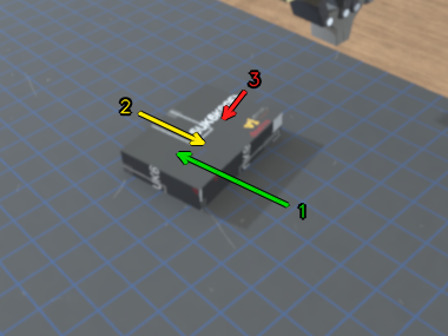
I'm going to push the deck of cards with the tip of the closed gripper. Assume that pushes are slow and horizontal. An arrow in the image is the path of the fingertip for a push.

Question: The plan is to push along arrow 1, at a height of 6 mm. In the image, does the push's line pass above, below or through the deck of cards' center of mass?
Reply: Below it

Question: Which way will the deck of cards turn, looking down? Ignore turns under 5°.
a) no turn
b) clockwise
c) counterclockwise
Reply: b
